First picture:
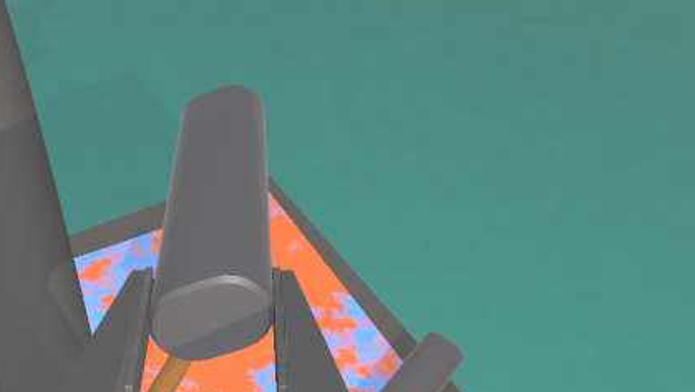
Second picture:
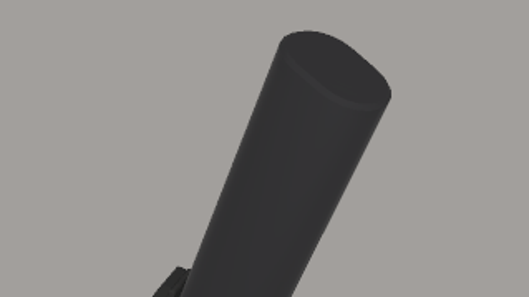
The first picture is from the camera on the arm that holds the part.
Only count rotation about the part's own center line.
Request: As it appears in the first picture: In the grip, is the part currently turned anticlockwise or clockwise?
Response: Anticlockwise
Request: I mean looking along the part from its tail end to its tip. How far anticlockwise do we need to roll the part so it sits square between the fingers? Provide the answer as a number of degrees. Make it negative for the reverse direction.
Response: -21
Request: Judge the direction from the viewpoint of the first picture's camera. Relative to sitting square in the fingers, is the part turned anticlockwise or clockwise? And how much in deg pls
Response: Anticlockwise, 21°
